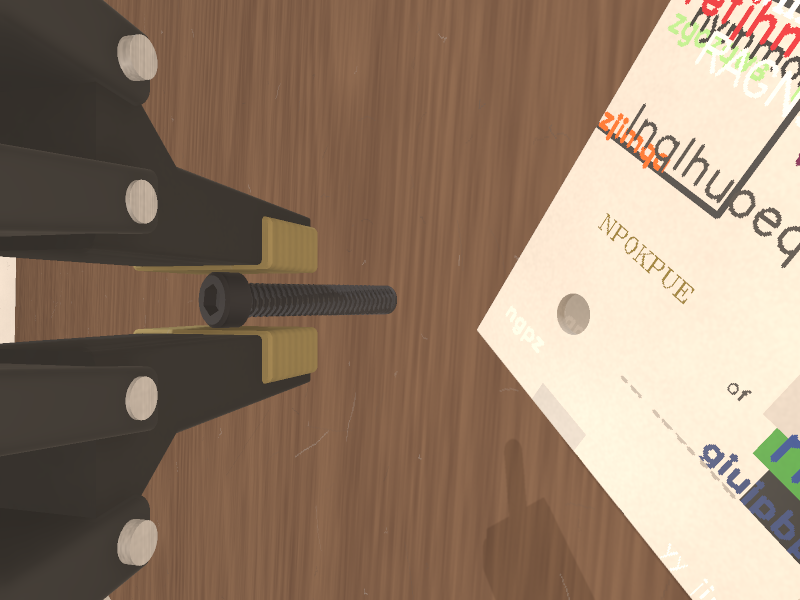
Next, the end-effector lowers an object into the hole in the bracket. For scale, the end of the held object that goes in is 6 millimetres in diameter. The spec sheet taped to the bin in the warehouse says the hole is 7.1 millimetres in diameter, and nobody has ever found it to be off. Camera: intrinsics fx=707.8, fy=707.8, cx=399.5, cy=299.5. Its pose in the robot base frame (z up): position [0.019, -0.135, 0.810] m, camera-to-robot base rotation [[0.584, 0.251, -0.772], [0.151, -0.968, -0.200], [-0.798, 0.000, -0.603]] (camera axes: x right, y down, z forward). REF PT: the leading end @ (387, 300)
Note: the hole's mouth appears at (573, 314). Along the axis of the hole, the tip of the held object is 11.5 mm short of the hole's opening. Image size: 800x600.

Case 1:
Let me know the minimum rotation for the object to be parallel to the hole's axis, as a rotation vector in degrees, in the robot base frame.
[2, -9, 0]
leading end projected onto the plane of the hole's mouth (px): (430, 300)
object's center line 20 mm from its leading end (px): (311, 300)
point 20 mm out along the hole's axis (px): (488, 315)

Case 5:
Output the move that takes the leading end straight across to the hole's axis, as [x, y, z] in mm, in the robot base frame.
[37.6, 7.2, 0.0]

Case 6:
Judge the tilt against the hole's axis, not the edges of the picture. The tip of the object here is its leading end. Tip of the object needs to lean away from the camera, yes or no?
No

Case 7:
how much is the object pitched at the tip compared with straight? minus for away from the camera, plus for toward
-9°
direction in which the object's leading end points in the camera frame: [0.69, 0.00, 0.72]

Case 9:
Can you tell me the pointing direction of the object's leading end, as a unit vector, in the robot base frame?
[-0.15, -0.04, -0.99]

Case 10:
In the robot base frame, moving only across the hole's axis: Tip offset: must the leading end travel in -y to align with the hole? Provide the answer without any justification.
no

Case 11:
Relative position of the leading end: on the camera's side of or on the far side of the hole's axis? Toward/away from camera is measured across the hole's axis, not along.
far side

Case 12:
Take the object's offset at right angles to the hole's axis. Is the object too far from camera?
Yes
